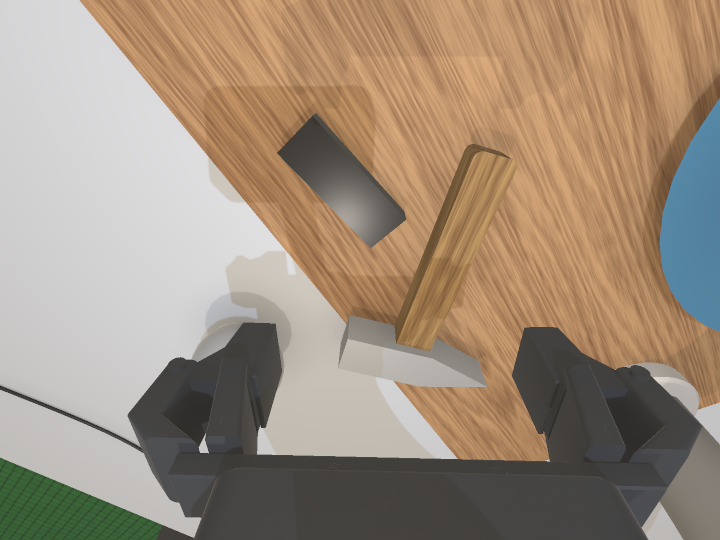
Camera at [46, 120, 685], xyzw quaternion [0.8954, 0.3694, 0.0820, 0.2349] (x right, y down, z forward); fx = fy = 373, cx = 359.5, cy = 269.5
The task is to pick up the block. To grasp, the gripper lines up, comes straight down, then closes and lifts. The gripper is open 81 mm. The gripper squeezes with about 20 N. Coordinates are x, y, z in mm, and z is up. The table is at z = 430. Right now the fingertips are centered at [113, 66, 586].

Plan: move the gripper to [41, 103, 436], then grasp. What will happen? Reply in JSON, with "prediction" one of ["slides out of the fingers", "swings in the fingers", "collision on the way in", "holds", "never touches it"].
{"prediction": "never touches it"}
